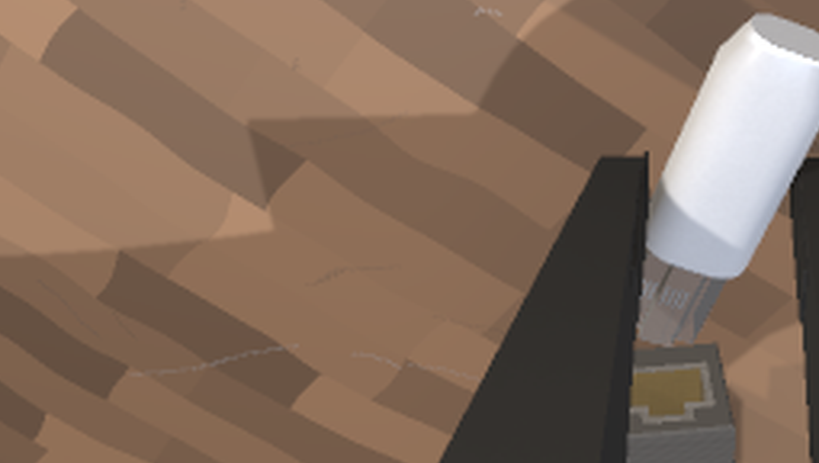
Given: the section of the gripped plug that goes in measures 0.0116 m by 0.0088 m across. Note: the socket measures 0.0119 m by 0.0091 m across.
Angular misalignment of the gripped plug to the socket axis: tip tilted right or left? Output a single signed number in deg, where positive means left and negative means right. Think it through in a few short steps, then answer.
Tip at [655, 319]
50 mm back along its center line: [793, 39]
If it were straight, that would be at [645, 19]
The difference has a component of 148.9 px right
At about 8.08 px/mm, that's 148.9 / 8.08 = 18.4 mm
Its rear end leans asin(18.4 / 50) = 22° that way, so its tip points left
Answer: 22
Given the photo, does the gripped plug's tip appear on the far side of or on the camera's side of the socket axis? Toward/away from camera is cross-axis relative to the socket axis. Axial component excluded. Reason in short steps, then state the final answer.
Tip at [655, 319], socket at [663, 387]
Gap along the axis ≈ 10.1 mm
Pushed straight in, it lands at [657, 366]
Its miss has a component of 21.8 px away from the camera
Scale that way ≈ 4.72 px/mm
Offset = 21.8 / 4.72 = 4.6 mm
Answer: Far side
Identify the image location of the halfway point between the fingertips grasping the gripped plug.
[720, 178]
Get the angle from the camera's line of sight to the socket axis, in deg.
43 degrees
